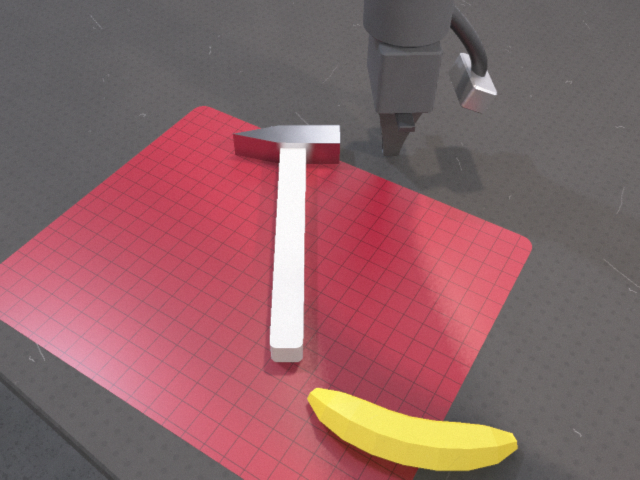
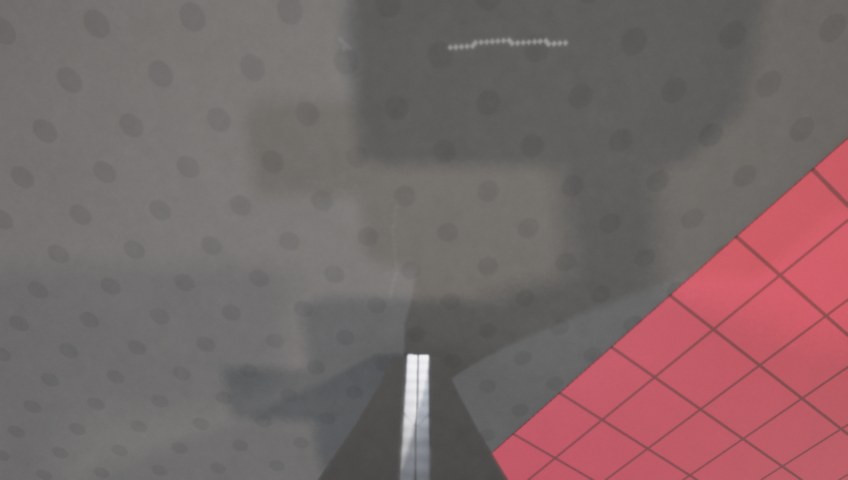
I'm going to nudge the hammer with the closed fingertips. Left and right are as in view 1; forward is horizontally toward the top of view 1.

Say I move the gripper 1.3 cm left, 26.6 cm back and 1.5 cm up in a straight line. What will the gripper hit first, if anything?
Nothing
